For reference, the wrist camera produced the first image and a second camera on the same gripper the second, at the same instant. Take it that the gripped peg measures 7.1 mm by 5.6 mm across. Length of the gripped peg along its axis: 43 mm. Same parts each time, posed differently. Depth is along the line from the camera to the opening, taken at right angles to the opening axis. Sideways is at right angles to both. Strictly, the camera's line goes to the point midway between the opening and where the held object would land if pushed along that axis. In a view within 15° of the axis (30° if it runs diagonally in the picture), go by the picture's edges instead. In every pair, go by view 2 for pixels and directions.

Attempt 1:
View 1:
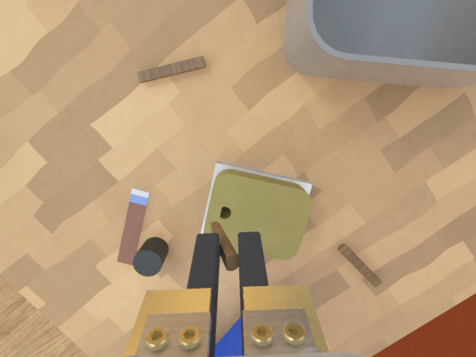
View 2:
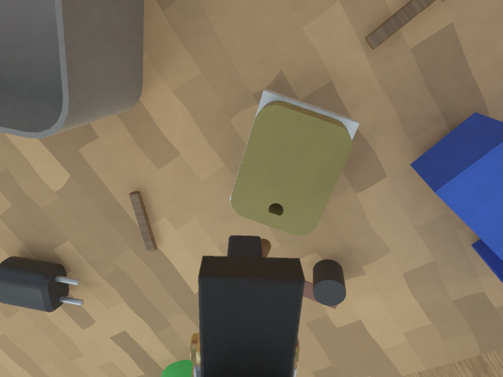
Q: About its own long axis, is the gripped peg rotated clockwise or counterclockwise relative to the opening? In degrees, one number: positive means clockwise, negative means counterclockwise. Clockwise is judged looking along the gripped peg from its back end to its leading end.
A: -15
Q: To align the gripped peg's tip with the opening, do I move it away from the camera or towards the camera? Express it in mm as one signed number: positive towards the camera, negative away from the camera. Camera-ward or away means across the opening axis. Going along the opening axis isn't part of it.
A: 4.7
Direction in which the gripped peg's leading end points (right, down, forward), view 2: [0.21, -0.17, 0.96]

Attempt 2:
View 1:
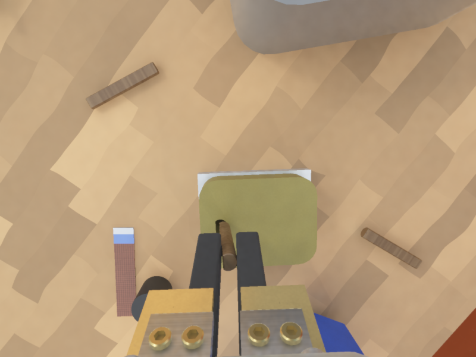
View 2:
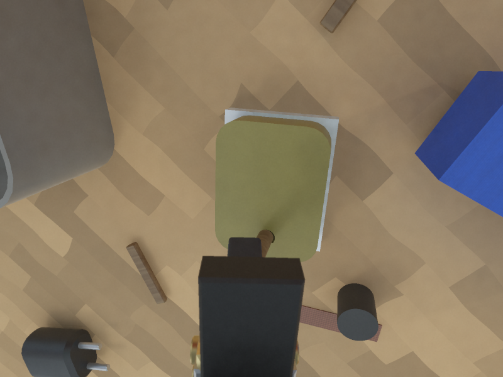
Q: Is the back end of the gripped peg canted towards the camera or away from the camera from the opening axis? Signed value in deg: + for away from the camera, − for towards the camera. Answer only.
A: -3
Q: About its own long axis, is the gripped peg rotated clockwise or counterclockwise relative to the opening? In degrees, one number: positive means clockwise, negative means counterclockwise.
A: 0
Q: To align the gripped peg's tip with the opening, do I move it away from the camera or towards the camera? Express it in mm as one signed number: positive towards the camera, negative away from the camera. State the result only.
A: -1.5
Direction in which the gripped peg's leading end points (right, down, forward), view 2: [0.23, -0.30, 0.93]

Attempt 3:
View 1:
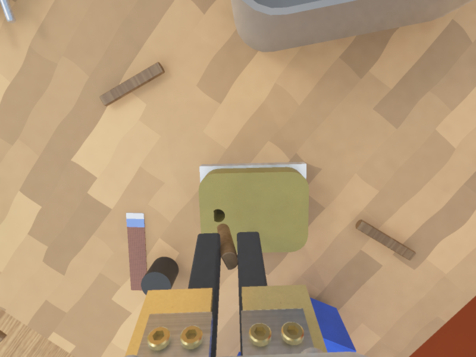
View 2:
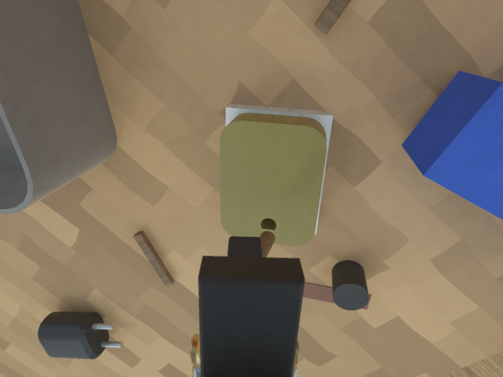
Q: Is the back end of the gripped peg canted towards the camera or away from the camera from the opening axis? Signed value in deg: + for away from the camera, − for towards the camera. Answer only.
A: -8
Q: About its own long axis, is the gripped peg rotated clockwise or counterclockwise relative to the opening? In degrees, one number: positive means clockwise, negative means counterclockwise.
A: -25
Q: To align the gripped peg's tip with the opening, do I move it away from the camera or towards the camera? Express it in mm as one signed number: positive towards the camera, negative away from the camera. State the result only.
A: -4.4
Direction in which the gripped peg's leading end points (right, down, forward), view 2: [0.27, -0.28, 0.92]

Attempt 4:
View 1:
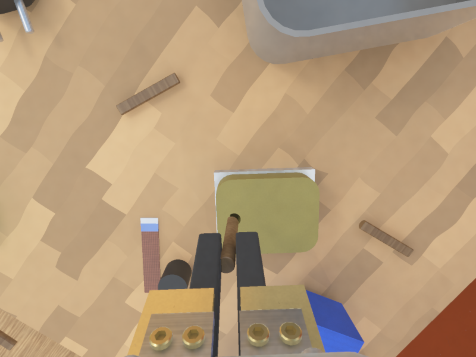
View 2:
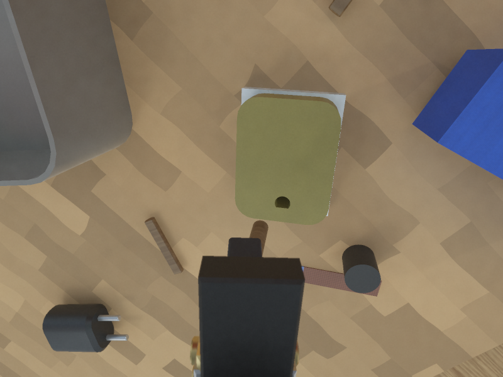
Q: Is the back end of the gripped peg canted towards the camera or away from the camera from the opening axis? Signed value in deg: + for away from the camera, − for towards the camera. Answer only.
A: 3
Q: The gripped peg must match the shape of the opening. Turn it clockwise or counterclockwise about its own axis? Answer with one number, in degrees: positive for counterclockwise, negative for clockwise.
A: 0
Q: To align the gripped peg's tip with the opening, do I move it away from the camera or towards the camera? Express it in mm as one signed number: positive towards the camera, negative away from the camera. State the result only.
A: 2.4
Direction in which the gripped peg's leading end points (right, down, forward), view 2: [0.15, -0.43, 0.89]

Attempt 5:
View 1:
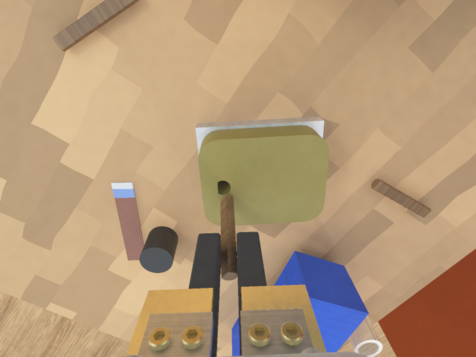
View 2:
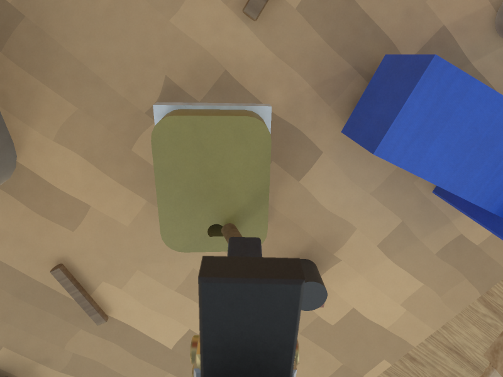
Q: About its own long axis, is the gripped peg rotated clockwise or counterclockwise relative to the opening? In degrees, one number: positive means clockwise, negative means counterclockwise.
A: 32
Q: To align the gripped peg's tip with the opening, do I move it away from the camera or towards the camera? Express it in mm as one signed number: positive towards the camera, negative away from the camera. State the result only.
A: -1.8
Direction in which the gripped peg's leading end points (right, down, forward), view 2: [-0.35, -0.36, 0.86]
